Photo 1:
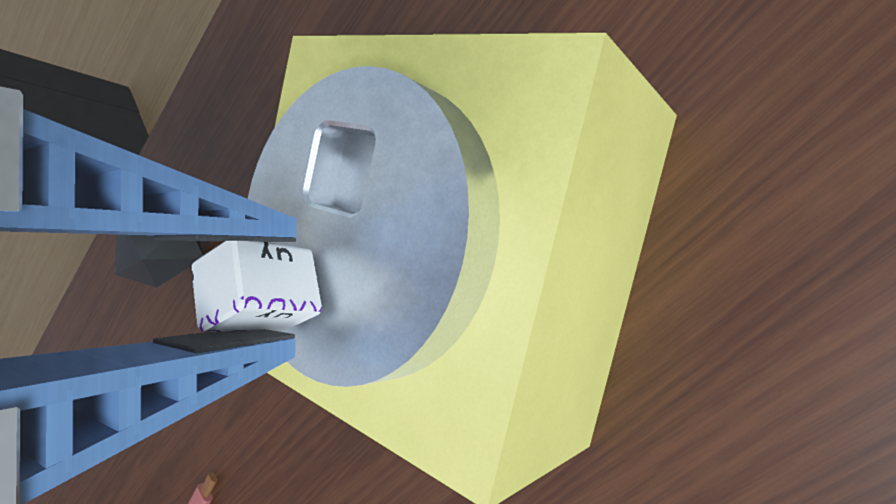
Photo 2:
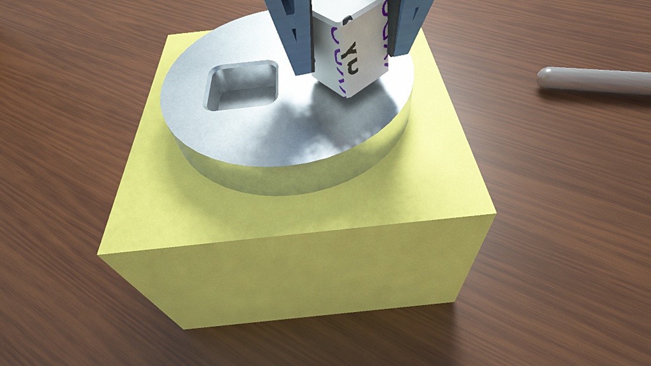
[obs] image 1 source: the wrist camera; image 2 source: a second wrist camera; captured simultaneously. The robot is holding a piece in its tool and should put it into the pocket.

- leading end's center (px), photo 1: (296, 291)
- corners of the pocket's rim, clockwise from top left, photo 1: (319, 122), (375, 130), (356, 215), (303, 200)
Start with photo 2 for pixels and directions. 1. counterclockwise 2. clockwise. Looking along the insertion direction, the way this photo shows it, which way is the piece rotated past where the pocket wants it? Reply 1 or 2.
1
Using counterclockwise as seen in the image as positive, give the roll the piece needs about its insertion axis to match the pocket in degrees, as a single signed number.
-36
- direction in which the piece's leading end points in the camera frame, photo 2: [0.14, 0.60, 0.79]
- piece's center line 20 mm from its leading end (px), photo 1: (224, 285)
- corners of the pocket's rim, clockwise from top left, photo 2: (212, 67), (275, 60), (274, 102), (204, 110)
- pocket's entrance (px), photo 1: (337, 167)
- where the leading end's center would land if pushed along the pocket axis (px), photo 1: (302, 291)
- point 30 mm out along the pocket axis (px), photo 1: (225, 138)
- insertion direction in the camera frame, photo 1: [0.59, 0.07, 0.81]
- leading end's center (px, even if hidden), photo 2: (349, 74)
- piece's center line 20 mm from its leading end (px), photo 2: (342, 8)
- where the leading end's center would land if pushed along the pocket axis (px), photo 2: (350, 79)
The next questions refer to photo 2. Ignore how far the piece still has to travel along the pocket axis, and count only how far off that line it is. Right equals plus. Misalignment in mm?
32.2 mm
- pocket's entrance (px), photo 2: (241, 84)
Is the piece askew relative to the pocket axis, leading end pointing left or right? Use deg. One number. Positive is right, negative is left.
4
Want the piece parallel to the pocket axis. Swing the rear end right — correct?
yes
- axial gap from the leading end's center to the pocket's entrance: 1.8 mm
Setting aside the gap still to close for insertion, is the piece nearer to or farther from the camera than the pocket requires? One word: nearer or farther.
nearer
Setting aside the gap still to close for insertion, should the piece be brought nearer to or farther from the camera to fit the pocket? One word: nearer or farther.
farther
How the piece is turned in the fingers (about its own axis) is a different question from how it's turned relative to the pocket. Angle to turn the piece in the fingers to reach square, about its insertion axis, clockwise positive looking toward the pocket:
+23°
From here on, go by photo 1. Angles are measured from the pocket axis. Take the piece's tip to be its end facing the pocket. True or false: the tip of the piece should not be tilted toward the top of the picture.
False
